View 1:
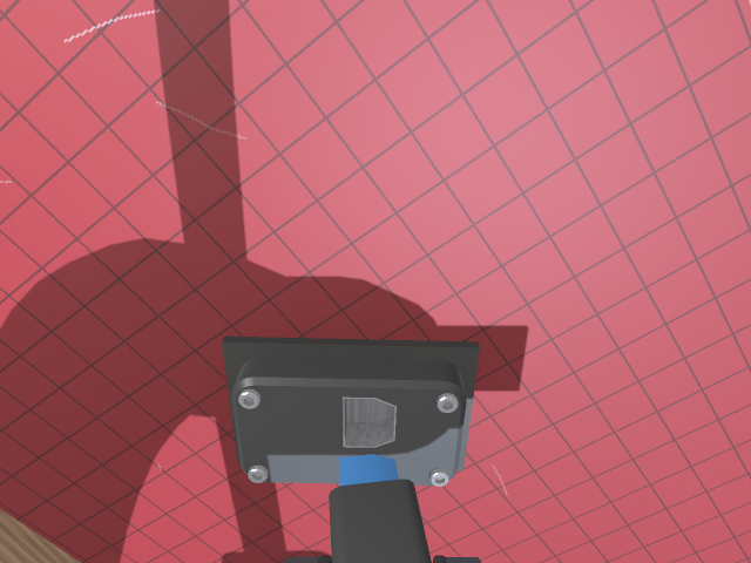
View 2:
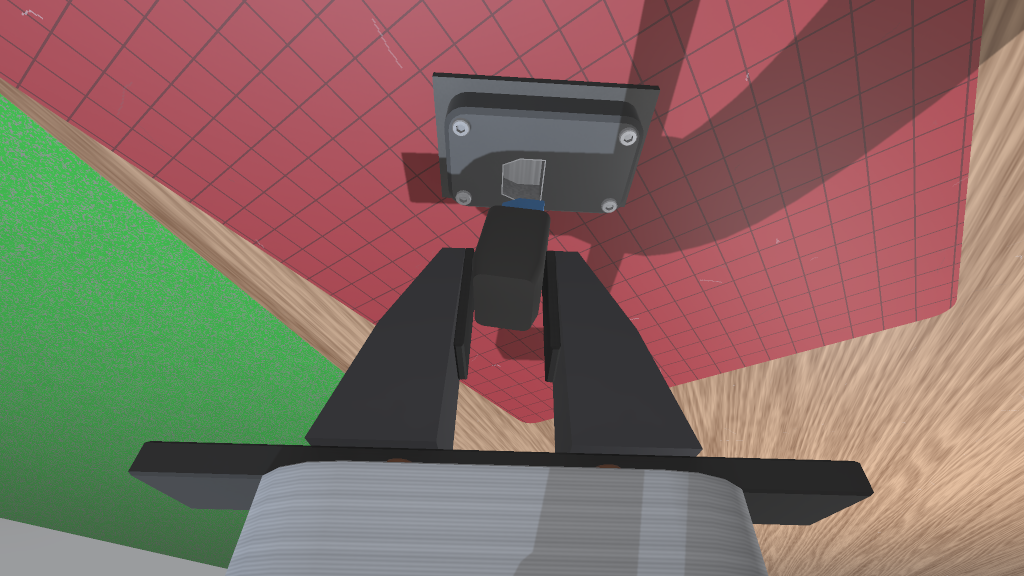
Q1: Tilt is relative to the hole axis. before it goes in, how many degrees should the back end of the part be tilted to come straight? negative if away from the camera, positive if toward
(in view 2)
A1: -5°
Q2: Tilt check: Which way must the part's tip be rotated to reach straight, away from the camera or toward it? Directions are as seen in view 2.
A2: The tip must be rotated 5° toward the camera.
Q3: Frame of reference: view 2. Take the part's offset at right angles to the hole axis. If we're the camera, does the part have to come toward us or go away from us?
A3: toward us
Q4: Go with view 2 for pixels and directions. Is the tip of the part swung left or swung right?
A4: It's swung right.
